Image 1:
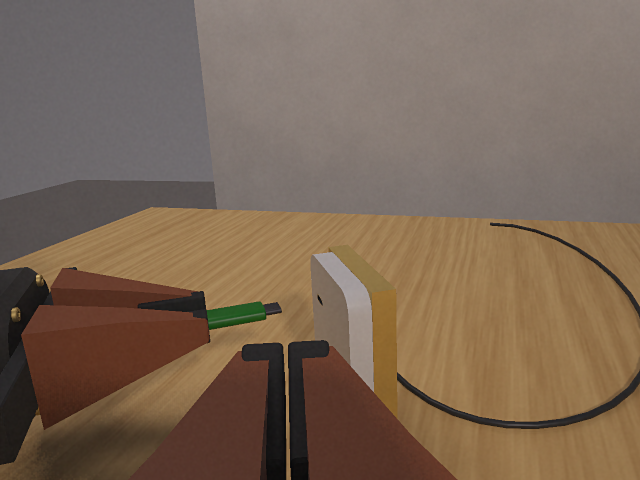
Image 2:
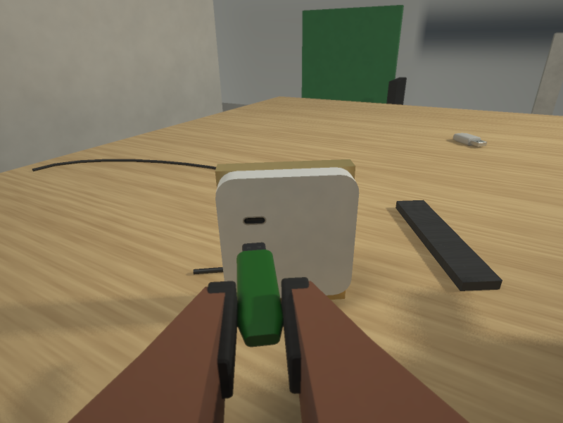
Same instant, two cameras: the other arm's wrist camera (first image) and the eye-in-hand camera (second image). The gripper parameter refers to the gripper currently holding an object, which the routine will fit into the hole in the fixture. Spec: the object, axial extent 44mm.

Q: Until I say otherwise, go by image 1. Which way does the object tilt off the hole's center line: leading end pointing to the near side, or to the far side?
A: far side
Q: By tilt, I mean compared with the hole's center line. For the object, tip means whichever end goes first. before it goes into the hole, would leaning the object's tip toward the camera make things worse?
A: no
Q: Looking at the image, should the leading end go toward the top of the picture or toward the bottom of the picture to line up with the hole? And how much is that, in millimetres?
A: 1 mm up
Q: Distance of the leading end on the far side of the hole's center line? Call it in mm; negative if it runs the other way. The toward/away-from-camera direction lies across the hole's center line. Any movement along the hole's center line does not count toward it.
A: 1
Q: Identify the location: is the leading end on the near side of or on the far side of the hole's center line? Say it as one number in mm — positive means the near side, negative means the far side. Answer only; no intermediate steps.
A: -1
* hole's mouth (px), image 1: [319, 299]
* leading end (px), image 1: [279, 307]
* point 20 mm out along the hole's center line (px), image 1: [274, 306]
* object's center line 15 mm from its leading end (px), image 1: [244, 313]
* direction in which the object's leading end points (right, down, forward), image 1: [0.95, -0.14, 0.28]
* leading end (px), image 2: [253, 245]
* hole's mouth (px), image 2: [254, 220]
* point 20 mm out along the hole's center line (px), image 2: [254, 247]
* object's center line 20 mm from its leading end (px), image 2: [256, 279]
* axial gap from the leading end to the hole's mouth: 18 mm
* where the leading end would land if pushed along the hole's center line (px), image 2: [253, 222]
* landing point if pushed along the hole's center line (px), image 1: [319, 301]
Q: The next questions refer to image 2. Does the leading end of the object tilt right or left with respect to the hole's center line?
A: left
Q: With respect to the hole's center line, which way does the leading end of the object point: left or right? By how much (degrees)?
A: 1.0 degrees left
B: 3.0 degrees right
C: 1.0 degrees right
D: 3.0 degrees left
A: D
